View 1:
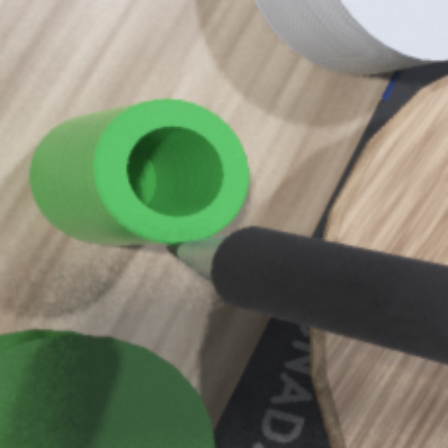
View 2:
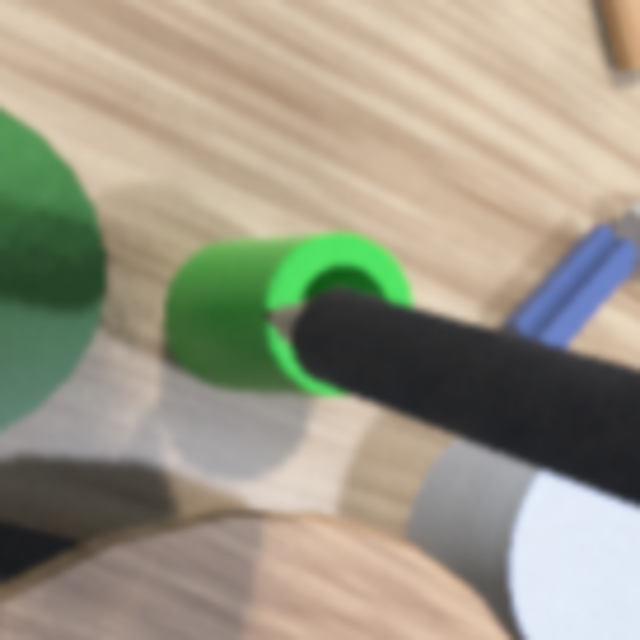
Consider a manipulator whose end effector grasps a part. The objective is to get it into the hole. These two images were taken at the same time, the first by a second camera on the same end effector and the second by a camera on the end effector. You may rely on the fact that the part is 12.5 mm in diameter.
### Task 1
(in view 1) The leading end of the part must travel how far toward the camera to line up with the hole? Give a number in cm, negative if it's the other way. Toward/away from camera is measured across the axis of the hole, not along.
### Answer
-0.27
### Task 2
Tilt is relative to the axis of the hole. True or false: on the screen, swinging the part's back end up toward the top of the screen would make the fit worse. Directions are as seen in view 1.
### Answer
False
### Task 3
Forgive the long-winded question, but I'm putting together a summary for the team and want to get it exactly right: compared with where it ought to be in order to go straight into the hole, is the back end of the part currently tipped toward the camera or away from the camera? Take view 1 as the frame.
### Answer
Away
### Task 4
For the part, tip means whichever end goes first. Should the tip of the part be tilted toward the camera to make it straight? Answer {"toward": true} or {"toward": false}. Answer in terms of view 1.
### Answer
{"toward": false}
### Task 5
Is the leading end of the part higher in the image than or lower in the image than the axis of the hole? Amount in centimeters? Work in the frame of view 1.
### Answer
Lower, 1.22 cm
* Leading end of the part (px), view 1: [169, 247]
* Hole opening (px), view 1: [176, 171]
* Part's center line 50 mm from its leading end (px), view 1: [372, 296]
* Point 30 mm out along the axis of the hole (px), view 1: [266, 161]
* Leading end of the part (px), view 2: [267, 313]
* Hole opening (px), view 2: [345, 315]
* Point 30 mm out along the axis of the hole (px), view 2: [475, 314]
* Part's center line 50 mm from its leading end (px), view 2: [450, 374]
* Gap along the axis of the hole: 0.12 cm
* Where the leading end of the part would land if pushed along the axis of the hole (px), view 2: [262, 313]
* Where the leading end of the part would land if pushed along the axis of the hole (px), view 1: [166, 247]
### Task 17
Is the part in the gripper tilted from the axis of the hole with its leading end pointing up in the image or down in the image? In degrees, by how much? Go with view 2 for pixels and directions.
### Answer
Up, 8 degrees
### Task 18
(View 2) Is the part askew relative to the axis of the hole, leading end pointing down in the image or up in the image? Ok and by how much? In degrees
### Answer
Up, 8 degrees
